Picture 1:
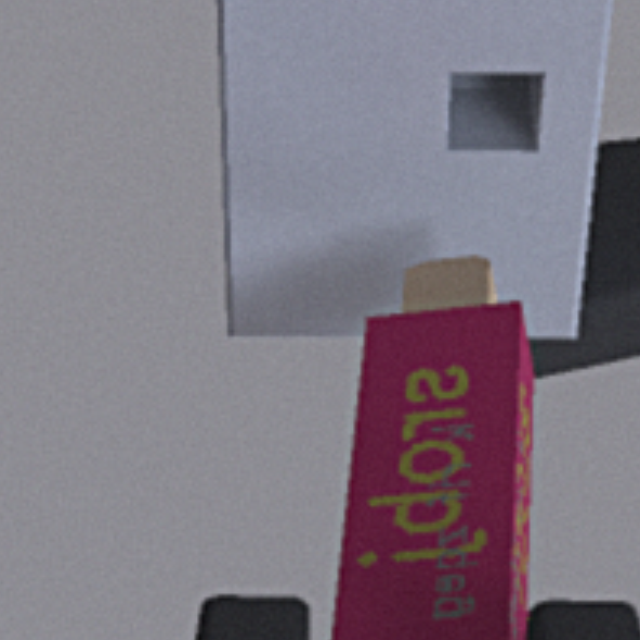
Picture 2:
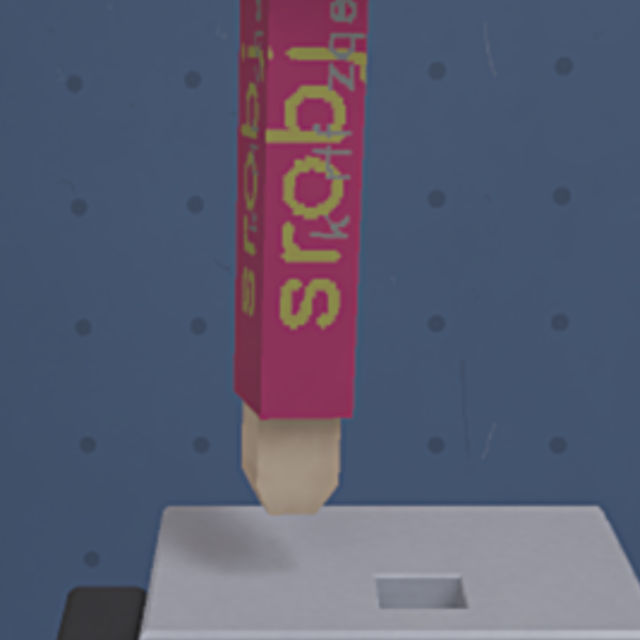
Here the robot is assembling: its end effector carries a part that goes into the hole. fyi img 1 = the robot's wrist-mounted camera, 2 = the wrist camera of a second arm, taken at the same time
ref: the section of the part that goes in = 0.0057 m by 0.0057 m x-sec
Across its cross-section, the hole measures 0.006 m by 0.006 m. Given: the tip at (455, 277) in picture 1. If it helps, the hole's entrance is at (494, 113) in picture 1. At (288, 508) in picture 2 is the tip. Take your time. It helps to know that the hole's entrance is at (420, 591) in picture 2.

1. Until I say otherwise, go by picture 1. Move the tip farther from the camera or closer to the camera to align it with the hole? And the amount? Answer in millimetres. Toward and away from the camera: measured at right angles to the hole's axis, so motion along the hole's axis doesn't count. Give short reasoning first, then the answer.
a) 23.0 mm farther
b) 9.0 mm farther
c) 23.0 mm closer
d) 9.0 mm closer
Picture 1: tip at (455, 277), hole at (494, 113)
Picture 2: tip at (288, 508), hole at (420, 591)
Let g be the gap along the axis, d the offset away from picture 1's camera, and s the offset to the right in picture 1
s ≈ -3.5 mm
In picture 1 it looks 10.4 mm out along the axis: 0.56 g + 0.83 d + 0.02 s = 10.4
In picture 2 it looks 5.5 mm out along the axis: 0.92 g - 0.08 d - 0.37 s = 5.5
Solving: g = 5.4 mm, d = 9.0 mm
Answer: d

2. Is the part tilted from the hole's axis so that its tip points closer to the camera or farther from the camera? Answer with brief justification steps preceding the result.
If it were straight, the part would be seen about 38° from end-on
It's seen about 36° from end-on
Its tail end leans 38 - 36 = 2° closer to the camera, so its tip points farther from the camera
Answer: farther

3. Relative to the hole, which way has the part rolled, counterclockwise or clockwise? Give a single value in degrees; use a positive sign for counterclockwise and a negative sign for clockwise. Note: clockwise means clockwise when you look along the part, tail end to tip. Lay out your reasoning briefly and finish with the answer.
Across its tip, its midline runs from (431, 280) to (479, 274)
Matched to the hole, that would run from (431, 276) to (479, 278)
So it's rolled about 12° counterclockwise
Answer: 12

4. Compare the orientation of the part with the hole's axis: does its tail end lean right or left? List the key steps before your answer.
Tip at (455, 277)
30 mm back along its center line: (434, 585)
If it were straight, that would be at (478, 595)
The difference has a component of 42.7 px left
At about 16.97 px/mm, that's 42.7 / 16.97 = 2.5 mm
Its tail end leans asin(2.5 / 30) = 5° that way, so its tip points right
Answer: left
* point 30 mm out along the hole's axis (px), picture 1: (523, 415)
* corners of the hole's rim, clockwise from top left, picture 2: (375, 575), (459, 575), (467, 608), (379, 608)
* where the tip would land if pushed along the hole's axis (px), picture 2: (288, 579)
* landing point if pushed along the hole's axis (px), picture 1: (452, 228)
